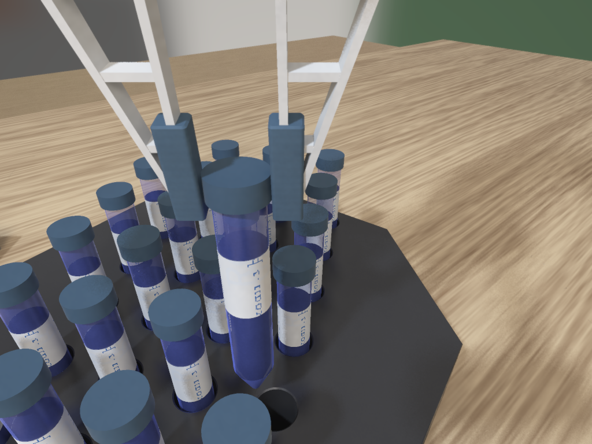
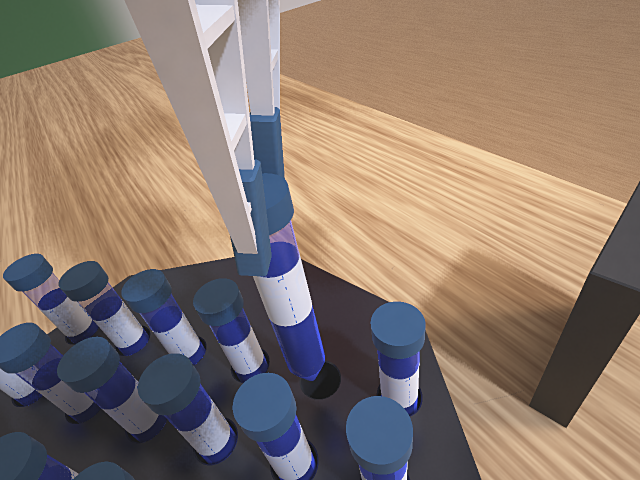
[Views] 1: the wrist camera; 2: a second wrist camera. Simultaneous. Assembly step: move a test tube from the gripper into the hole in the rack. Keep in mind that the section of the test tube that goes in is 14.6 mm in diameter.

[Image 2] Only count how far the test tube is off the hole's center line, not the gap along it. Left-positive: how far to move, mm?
-3.2 mm
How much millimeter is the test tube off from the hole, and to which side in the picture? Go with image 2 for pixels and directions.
3.2 mm to the left
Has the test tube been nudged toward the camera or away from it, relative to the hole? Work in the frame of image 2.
Toward it
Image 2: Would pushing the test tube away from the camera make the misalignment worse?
No
